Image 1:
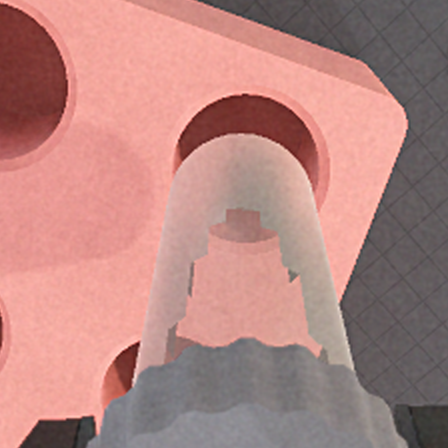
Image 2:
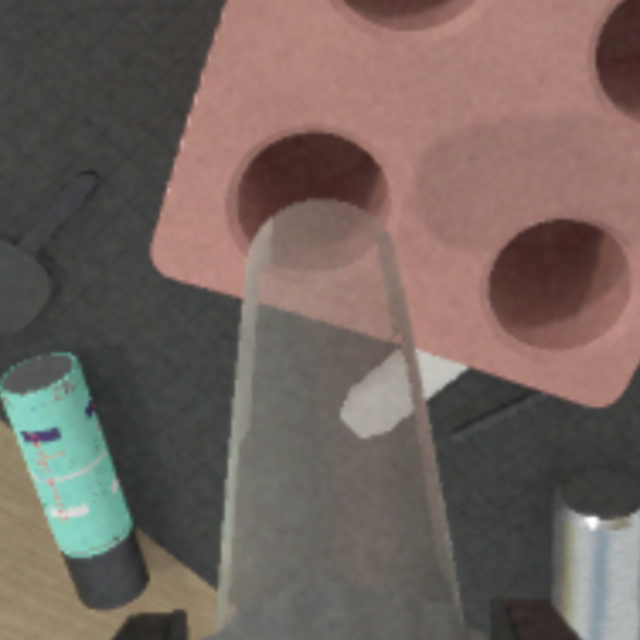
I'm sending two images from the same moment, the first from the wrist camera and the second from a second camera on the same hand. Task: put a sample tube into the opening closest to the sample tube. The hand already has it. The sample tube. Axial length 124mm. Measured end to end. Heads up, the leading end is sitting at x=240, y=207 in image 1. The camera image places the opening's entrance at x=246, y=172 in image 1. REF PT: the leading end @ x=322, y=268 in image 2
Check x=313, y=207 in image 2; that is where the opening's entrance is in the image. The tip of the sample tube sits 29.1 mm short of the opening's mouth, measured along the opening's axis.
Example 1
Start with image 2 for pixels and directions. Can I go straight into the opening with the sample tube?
Not yet. Shift the sample tube 1 mm left. Then guide it straight in.
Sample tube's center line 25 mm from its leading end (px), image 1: x=241, y=247
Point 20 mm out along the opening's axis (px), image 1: x=247, y=194
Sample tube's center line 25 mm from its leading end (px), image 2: x=325, y=332
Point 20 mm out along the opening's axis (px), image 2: x=314, y=248
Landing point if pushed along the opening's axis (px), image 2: x=320, y=206
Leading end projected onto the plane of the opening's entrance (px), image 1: x=239, y=173
